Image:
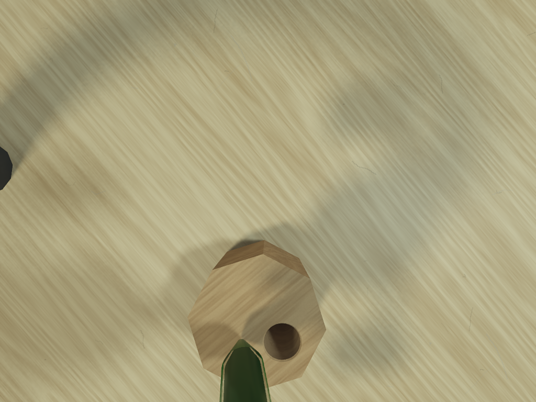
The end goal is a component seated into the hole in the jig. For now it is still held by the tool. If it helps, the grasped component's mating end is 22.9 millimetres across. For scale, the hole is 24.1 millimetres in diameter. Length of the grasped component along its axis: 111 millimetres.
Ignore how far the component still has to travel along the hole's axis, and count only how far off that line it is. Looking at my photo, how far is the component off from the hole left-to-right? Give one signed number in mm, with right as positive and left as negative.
-26.2 mm
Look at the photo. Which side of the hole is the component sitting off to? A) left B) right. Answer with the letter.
A
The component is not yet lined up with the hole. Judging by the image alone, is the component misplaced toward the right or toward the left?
Toward the left
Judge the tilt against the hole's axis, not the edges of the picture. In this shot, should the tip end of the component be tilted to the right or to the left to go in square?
It should be tilted to the right.
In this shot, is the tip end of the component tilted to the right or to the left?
It's tilted to the left.
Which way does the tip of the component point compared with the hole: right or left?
Left
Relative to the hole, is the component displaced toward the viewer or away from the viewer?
Toward the viewer
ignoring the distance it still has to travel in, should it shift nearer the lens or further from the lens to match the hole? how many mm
further from the lens, 1.7 mm
